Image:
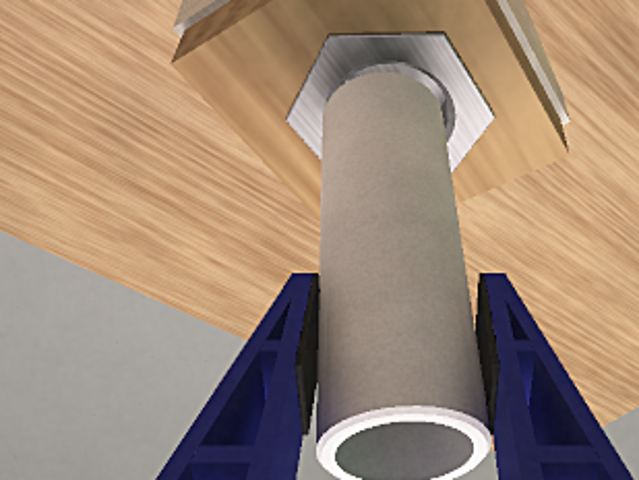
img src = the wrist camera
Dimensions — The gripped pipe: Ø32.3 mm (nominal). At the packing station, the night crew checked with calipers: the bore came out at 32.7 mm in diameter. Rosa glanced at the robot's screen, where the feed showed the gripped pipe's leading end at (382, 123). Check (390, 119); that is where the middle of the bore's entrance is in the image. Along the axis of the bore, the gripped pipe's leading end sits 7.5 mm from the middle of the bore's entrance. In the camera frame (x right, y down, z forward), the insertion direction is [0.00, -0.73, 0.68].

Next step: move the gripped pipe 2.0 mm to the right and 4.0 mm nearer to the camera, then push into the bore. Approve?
No. That move goes the wrong way. Swing the gripped pipe's tail end 4° to the left and 3° nearer to the camera, pivoting on its tip. Move the gripped pipe 2.0 mm to the right and 4.0 mm further from the camera. Then guide it straight in.
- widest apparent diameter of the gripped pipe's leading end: 120 px
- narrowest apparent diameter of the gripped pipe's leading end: 95 px
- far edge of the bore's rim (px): (388, 164)
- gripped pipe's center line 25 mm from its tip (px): (387, 187)
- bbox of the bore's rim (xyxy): [331, 68, 448, 164]
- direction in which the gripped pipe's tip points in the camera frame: [-0.06, -0.76, 0.64]
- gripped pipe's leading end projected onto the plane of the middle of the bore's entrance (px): (383, 106)
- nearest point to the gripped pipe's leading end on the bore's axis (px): (389, 135)
